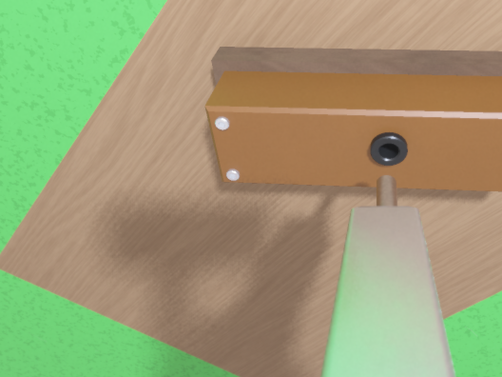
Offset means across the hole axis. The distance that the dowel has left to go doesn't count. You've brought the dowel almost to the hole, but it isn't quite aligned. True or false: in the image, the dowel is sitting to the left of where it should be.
True

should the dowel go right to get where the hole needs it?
yes

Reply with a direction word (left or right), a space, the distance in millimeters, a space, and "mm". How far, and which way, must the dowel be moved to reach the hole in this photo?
right 1 mm
